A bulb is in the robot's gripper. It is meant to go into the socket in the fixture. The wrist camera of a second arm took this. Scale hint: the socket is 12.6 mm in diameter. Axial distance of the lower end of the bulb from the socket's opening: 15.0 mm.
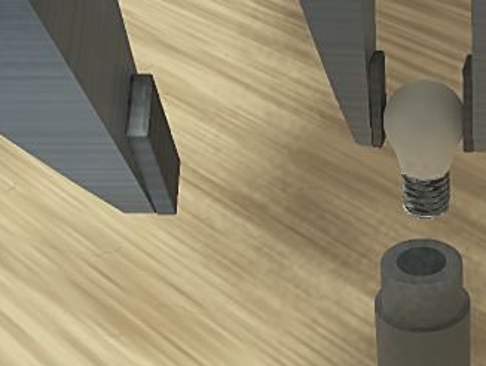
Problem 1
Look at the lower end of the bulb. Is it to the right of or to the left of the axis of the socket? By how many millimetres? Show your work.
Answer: Leading end at (426, 205), socket at (421, 261)
Gap along the axis ≈ 15.0 mm
Pushed straight in, it lands at (427, 255)
Its miss has a component of 6.3 px right
Scale that way ≈ 3.97 px/mm
Offset = 6.3 / 3.97 = 1.6 mm
Final answer: 1.6 mm right

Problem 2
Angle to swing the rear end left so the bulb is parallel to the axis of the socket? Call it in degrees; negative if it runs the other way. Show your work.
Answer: Leading end at (426, 205)
30 mm back along its center line: (424, 100)
If it were straight, that would be at (424, 98)
The difference has a component of 0.1 px left
At about 4.31 px/mm, that's 0.1 / 4.31 = 0.0 mm
Its rear end leans asin(0.0 / 30) = 0° that way
Final answer: 0

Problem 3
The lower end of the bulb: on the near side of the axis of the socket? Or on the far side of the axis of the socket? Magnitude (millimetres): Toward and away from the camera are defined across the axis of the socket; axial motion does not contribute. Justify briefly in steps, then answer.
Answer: Leading end at (426, 205), socket at (421, 261)
Gap along the axis ≈ 15.0 mm
Pushed straight in, it lands at (427, 255)
Its miss has a component of 5.6 px to the far side
Scale that way ≈ 2.32 px/mm
Offset = 5.6 / 2.32 = 2.4 mm
Final answer: 2.4 mm to the far side

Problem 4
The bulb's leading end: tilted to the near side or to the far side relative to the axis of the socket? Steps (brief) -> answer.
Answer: If it were straight, the bulb would be seen about 57° from end-on
It's seen about 55° from end-on
Its rear end leans 57 - 55 = 2° to the near side, so its leading end points to the far side
Final answer: Far side
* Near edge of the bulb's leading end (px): (426, 219)
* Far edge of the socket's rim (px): (421, 246)
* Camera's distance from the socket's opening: 30.0 cm
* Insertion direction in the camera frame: [0.04, 0.84, 0.55]
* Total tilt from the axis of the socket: 2°
